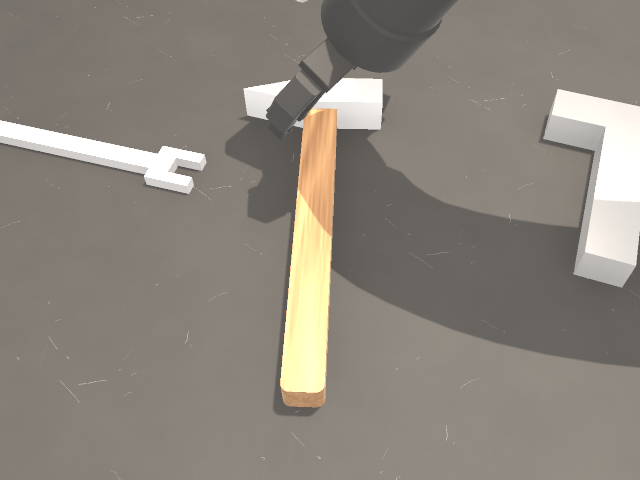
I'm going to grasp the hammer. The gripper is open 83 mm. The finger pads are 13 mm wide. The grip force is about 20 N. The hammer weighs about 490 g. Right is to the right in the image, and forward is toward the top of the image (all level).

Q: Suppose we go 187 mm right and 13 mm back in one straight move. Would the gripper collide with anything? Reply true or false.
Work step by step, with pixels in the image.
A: Path of the gripper's tip: [315, 94] to [579, 102]
Height above the table: 26 mm to 26 mm
Nothing is in the way.
Answer: false
